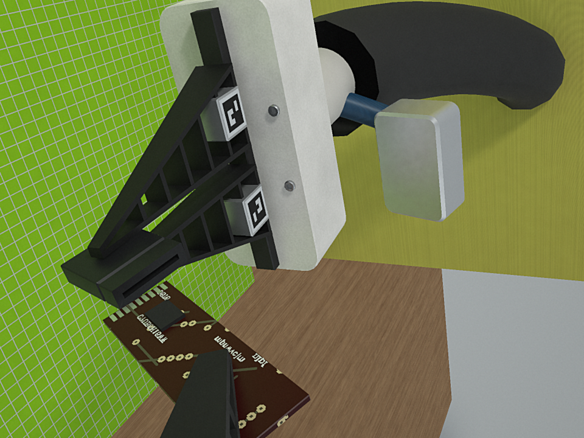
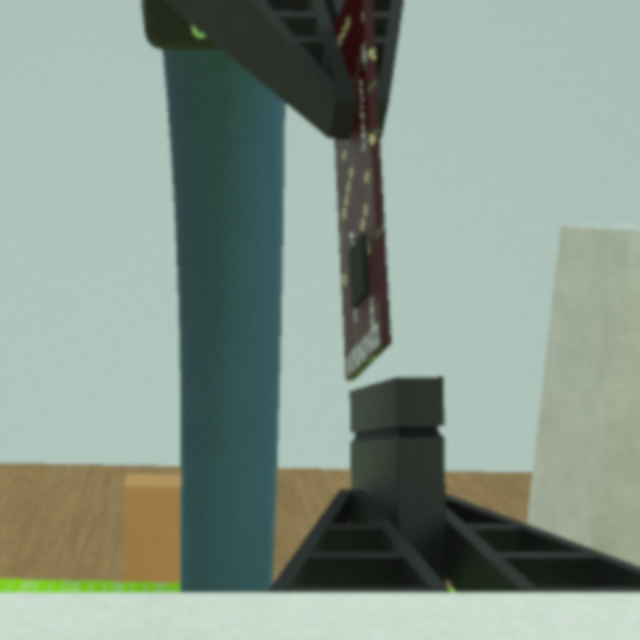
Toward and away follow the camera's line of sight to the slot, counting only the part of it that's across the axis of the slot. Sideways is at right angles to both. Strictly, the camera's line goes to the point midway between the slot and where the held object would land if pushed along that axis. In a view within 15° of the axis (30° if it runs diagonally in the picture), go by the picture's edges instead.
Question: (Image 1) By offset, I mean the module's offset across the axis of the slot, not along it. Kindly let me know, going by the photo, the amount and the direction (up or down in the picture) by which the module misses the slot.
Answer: Down, 8.6 mm
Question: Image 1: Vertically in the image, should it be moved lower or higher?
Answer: Higher
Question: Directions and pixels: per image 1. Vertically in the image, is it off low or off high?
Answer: Low
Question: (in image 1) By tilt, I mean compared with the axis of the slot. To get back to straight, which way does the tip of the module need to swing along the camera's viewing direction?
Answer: Toward the camera
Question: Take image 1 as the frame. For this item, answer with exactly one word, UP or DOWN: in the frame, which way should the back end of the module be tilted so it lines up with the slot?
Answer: UP
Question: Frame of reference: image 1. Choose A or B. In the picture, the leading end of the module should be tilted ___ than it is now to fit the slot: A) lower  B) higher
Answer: A
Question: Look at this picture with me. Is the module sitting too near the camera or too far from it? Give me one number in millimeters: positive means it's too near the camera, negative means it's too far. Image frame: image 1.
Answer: +4.1 mm
